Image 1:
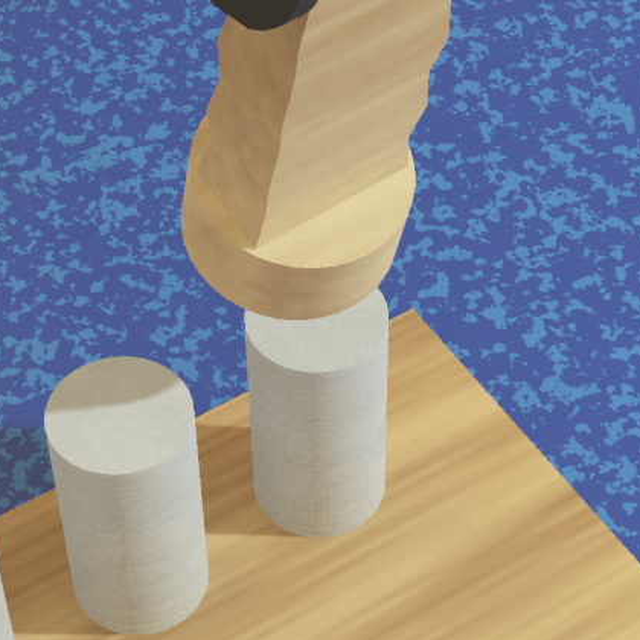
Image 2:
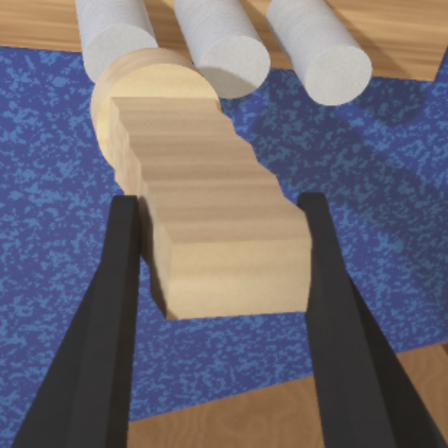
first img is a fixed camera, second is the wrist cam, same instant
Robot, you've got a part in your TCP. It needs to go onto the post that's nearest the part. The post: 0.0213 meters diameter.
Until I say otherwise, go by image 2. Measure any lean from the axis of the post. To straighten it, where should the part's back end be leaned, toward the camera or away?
It should be leaned away from the camera.

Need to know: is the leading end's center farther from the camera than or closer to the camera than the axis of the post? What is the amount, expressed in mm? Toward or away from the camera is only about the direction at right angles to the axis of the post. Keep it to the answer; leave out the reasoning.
1.3 mm farther

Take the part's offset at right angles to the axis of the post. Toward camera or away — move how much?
1.3 mm toward the camera.

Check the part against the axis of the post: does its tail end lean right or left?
Right

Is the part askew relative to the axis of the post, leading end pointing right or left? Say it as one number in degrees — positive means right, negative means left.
-4.7

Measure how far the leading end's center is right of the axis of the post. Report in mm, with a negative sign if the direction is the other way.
4.3

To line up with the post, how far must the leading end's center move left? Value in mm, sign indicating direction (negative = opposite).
4.3

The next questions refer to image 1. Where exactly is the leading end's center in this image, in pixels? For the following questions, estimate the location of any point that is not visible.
x=289, y=225

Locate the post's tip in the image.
x=316, y=316

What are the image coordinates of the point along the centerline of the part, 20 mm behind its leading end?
x=308, y=146

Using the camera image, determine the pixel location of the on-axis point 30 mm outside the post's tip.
x=314, y=173

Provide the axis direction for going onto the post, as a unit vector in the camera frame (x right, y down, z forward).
[0.02, 0.63, 0.77]

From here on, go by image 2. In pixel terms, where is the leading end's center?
x=149, y=104

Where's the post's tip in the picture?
x=122, y=58

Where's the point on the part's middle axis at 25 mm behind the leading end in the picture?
x=169, y=141

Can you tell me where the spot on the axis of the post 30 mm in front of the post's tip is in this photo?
x=136, y=121

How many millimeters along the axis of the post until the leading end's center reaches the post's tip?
22.7 mm

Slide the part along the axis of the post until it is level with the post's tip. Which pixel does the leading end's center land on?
x=137, y=58

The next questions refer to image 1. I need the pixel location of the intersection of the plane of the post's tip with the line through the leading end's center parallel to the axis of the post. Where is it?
x=292, y=330
